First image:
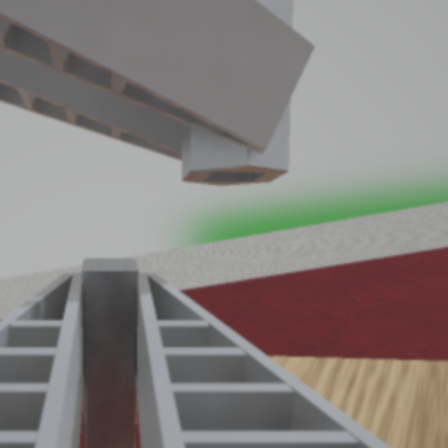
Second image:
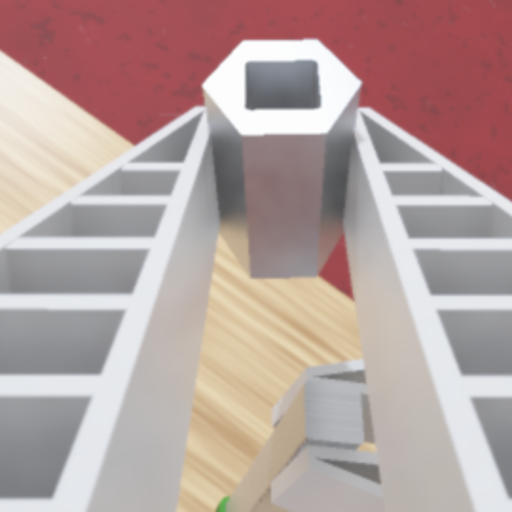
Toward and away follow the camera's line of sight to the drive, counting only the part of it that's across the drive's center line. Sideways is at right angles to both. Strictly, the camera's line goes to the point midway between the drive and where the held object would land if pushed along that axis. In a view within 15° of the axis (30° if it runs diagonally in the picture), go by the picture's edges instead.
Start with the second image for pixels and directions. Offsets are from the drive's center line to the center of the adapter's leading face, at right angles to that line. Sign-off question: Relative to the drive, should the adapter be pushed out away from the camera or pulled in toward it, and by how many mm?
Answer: In toward the camera, 15 mm

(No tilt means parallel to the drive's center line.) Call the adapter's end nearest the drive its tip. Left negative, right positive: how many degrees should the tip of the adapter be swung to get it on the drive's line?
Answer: -13°

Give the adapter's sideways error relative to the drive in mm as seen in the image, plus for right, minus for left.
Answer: -21 mm

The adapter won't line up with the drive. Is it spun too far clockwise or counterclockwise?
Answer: It's spun 2° too far counterclockwise.

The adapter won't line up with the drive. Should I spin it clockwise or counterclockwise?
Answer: Spin it 2° clockwise.

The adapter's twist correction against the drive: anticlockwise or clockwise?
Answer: The twist correction is clockwise.
